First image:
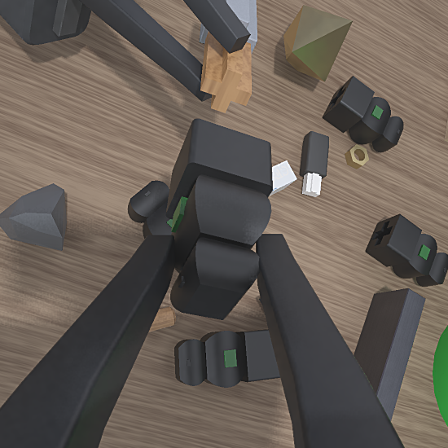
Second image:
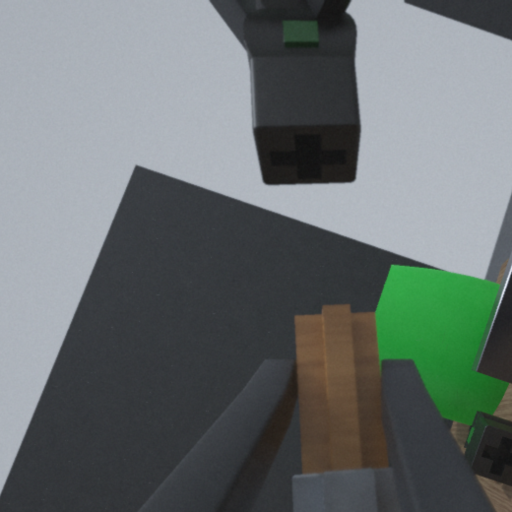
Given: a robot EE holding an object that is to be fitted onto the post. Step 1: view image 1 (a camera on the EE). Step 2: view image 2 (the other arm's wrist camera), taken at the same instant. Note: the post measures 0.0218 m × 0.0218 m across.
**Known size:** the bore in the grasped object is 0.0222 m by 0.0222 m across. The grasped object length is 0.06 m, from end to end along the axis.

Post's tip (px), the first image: (226, 92)
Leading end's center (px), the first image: (220, 158)
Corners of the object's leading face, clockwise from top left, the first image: (194, 116), (273, 142), (242, 194), (170, 173)
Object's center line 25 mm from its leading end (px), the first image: (217, 209)
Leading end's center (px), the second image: (308, 158)
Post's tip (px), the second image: (334, 317)
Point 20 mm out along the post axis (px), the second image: (330, 251)
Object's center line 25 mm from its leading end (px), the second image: (303, 84)
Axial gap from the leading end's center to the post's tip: 48.4 mm
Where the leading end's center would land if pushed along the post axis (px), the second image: (318, 315)
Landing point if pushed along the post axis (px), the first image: (223, 81)

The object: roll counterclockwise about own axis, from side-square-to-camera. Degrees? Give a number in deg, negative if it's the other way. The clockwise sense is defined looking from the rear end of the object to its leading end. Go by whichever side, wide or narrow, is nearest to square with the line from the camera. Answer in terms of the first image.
-18

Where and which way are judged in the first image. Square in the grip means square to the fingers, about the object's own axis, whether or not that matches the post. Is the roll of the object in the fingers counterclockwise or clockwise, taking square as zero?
Clockwise

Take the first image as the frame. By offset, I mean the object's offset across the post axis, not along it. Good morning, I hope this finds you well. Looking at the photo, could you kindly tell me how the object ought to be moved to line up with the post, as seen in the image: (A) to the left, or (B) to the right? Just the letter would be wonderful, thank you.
B

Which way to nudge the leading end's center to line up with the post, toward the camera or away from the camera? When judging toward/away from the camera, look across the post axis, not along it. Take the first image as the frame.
Away

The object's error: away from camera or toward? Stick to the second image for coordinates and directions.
Toward the camera.
